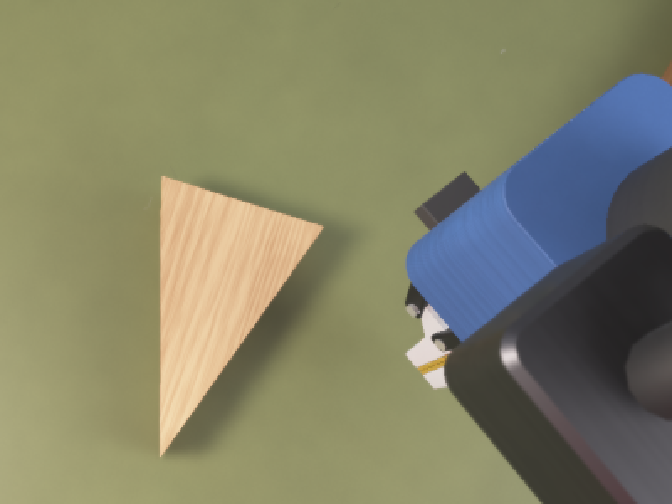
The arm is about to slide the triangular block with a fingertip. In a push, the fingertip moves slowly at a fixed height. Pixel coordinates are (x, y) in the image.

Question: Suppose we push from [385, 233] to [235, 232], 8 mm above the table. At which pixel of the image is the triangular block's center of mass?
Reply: [213, 289]

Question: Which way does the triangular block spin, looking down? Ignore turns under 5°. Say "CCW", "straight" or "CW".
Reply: CCW
